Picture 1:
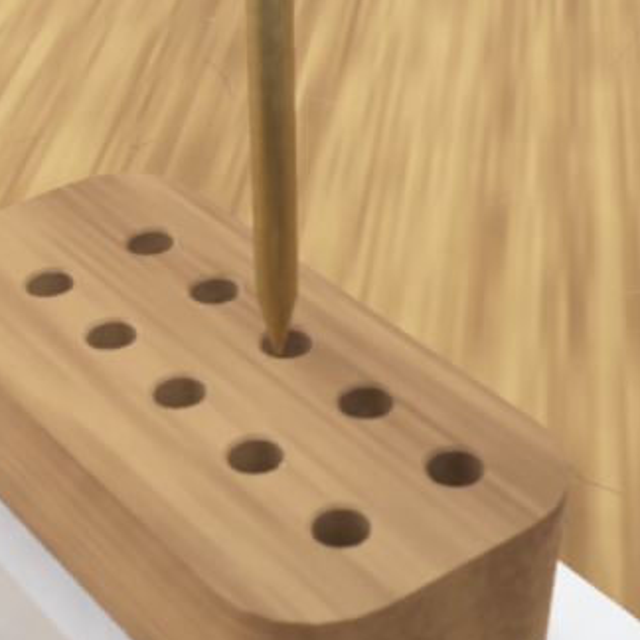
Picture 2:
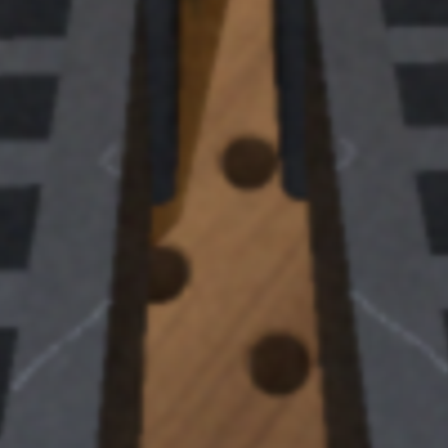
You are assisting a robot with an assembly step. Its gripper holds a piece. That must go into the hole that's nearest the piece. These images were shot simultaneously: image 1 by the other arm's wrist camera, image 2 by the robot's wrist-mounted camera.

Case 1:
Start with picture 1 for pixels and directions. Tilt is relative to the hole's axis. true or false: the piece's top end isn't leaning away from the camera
false
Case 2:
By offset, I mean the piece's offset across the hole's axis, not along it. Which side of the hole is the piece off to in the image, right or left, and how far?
Right, 2.5 mm
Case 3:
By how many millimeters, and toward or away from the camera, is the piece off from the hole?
0.8 mm toward the camera.
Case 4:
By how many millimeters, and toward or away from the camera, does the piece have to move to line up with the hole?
0.8 mm away from the camera.
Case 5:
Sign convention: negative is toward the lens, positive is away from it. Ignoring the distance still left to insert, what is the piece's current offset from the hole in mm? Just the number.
-0.8
